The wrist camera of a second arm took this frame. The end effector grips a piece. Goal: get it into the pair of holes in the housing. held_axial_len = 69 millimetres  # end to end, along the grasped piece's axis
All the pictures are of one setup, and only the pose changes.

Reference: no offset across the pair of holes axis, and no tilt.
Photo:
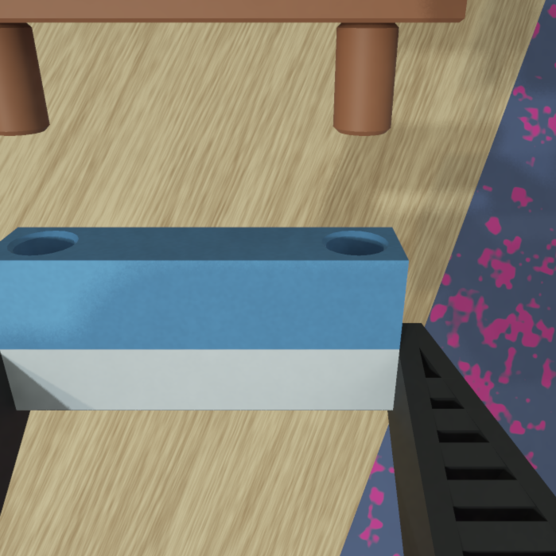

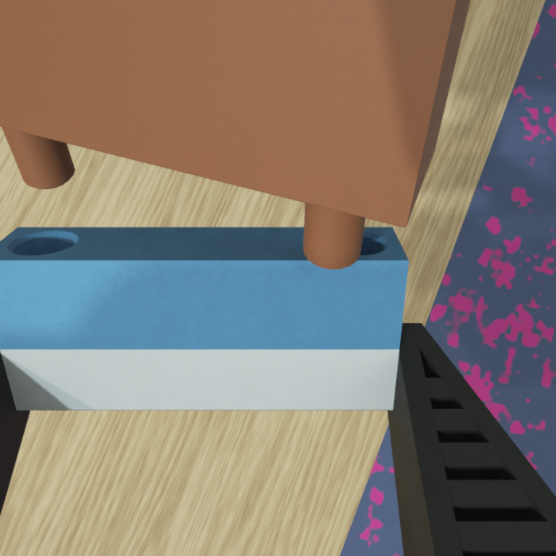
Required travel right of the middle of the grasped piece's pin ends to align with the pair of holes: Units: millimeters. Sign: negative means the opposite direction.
+2.1

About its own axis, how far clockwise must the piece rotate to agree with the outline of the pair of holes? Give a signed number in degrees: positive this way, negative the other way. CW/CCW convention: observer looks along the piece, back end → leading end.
-21.3

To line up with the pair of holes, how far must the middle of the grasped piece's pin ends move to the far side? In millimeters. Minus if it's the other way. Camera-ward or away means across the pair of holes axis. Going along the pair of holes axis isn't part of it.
-1.2
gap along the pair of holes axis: 4.1 mm

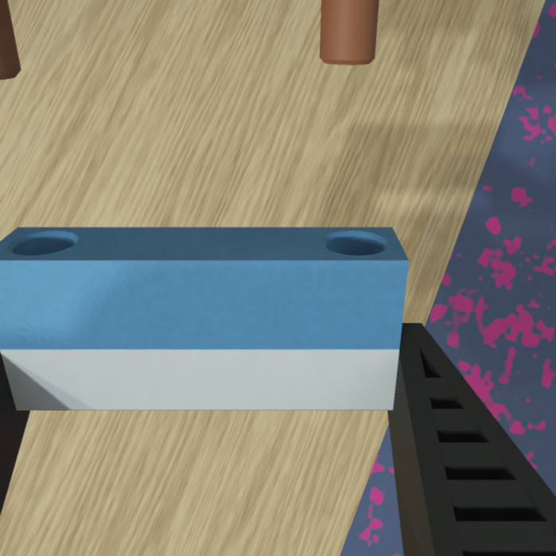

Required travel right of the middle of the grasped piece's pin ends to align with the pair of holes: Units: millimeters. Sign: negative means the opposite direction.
-0.6

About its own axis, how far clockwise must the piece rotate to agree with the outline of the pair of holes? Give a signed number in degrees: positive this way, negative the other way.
+28.6

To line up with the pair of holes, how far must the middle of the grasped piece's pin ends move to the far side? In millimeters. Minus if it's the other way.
+3.2
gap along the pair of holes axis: 22.5 mm

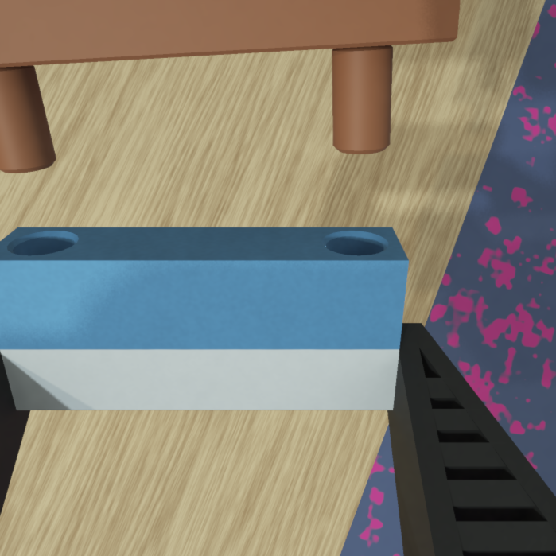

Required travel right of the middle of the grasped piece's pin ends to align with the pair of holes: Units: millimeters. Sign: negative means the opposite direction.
-0.2

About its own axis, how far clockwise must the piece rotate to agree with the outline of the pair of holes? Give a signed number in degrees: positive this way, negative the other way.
+0.9

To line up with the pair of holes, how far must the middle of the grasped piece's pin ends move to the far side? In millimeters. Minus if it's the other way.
0.0
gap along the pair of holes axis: 11.6 mm

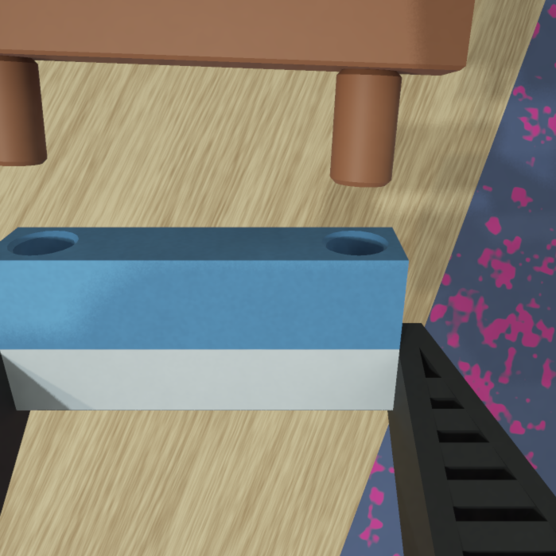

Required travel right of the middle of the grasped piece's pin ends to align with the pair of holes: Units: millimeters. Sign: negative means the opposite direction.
+1.4

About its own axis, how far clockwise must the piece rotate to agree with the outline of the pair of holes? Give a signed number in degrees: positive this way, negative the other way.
-7.2

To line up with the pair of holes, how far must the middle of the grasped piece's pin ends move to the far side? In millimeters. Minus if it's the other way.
+4.2
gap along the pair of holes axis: 10.8 mm

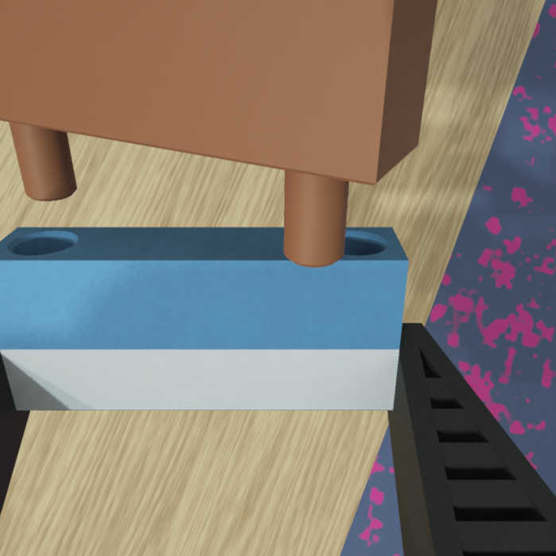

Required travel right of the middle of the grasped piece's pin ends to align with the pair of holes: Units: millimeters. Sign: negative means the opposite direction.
+3.9

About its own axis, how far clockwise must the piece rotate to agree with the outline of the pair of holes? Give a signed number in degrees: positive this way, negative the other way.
-26.9
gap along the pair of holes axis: 3.1 mm

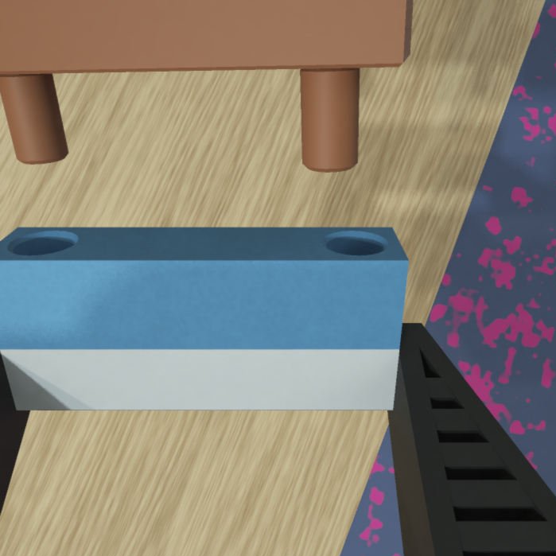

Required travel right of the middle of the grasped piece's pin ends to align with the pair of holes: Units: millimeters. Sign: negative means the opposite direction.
+2.1

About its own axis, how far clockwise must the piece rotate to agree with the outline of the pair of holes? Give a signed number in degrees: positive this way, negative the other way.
-14.3

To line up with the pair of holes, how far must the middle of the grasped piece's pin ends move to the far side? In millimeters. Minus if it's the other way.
-5.9
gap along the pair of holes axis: 9.7 mm

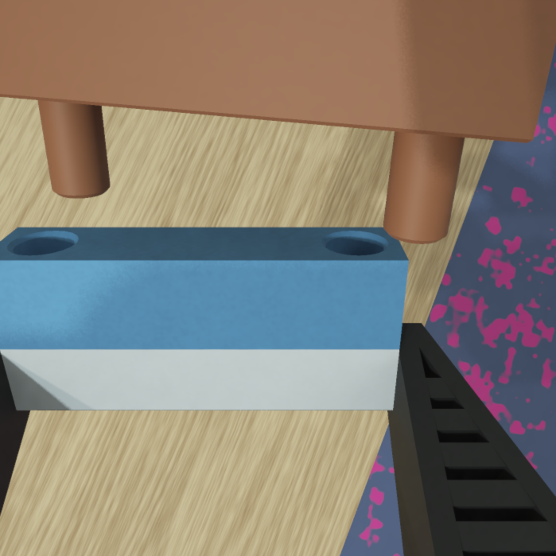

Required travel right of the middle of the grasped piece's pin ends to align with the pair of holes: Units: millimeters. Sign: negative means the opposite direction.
-5.0

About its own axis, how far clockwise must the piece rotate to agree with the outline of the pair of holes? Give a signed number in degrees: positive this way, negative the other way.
-15.4

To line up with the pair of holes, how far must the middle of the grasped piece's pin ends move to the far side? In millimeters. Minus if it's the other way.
+6.8
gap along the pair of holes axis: 6.5 mm
